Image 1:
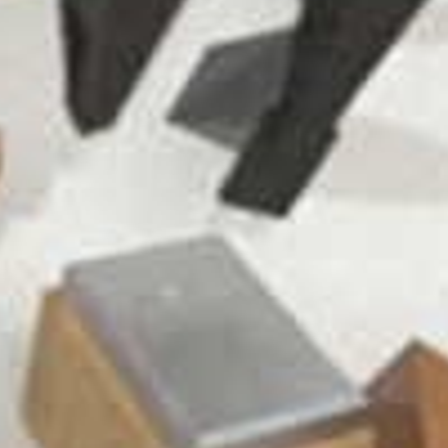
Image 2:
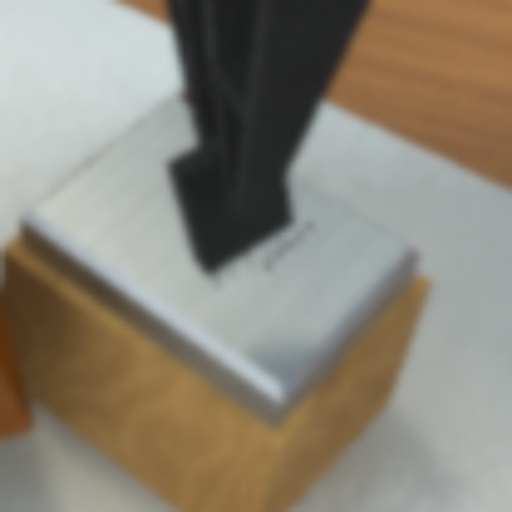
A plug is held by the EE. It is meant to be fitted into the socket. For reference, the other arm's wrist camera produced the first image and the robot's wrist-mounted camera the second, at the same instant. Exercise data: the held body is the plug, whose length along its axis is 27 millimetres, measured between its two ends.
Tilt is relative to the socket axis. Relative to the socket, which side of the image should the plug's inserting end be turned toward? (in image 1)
Right
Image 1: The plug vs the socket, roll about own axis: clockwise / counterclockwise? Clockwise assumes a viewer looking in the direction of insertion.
clockwise
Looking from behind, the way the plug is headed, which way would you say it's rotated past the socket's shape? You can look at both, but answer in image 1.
Clockwise.
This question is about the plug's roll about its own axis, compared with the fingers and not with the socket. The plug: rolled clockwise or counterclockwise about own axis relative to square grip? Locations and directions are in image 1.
counterclockwise
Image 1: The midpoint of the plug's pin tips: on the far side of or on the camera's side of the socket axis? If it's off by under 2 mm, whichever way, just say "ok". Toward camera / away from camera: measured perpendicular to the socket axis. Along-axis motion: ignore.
far side
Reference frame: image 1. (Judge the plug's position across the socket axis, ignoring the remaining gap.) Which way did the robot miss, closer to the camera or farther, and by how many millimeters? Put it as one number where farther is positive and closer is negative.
+10.9 mm
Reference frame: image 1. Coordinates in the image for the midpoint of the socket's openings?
(166, 296)
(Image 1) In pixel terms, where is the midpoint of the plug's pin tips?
(235, 232)
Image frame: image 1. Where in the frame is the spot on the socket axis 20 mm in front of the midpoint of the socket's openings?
(188, 208)
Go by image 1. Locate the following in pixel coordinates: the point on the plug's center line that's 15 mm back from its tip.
(273, 171)
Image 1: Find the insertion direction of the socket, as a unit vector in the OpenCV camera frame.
[-0.14, 0.82, 0.56]
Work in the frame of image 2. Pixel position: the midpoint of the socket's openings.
(289, 245)
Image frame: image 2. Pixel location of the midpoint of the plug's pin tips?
(250, 268)
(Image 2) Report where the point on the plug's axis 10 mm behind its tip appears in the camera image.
(240, 226)
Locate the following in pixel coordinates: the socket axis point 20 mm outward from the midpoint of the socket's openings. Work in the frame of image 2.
(307, 151)
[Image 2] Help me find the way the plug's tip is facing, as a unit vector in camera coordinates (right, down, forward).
[0.14, 0.54, 0.83]
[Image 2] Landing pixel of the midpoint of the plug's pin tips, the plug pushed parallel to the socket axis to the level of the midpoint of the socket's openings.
(243, 311)
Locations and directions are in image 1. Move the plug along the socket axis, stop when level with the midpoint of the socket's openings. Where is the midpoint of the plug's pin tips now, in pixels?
(223, 274)
